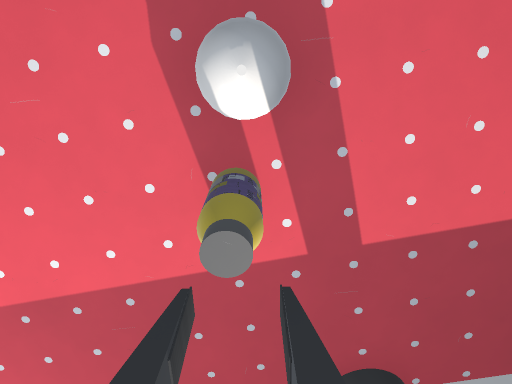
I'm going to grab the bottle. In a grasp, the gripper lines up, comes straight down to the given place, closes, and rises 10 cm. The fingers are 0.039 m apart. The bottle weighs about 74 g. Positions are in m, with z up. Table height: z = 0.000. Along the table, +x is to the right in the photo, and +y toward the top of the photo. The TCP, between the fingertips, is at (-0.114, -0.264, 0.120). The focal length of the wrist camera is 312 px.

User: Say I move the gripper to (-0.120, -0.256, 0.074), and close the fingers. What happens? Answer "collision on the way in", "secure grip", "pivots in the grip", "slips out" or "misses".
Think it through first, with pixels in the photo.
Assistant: Open fingertips: (196, 236) and (263, 234)
Their height above the table: 0.074 m
Way in: clear.
The fingers overlap it by 0.021 m from their tips.
Width at the pads: 0.031 m
Once gripped, the pads press on it about 25° from head-on.
Weight: about 74 g
Center of mass: (232, 213), 0.000 m horizontally from the middle of where it's gripped
The pads can hold that.
Answer: secure grip
